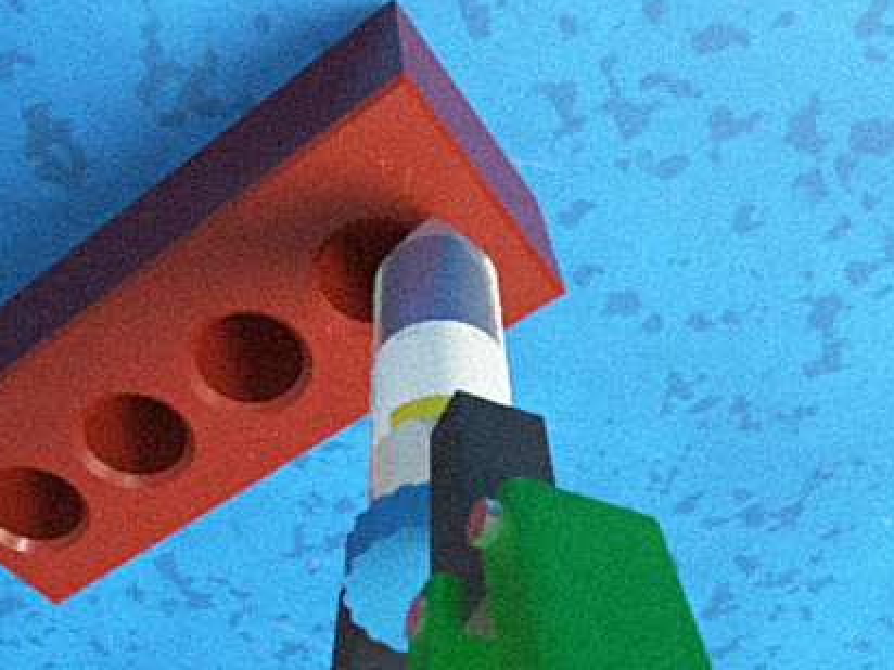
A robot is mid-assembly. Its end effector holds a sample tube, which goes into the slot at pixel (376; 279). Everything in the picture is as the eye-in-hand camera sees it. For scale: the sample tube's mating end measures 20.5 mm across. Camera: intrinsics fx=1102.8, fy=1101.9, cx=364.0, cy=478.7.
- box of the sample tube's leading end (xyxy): [419, 218, 448, 243]
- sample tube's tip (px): (433, 231)
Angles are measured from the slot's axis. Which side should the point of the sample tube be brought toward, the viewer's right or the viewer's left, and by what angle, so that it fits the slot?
The viewer's left, 3°
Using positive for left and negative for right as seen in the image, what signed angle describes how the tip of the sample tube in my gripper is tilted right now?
-3°
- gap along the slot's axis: 0.003 m
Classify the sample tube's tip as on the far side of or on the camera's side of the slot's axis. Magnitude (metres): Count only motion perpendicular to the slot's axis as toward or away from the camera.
camera's side, 0.011 m
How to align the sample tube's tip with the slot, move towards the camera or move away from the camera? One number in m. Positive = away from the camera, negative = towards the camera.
0.011
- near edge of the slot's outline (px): (370, 227)
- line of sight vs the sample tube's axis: 31°
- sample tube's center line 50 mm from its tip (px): (439, 408)
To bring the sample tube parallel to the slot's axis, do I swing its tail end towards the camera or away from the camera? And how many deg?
towards, 3°
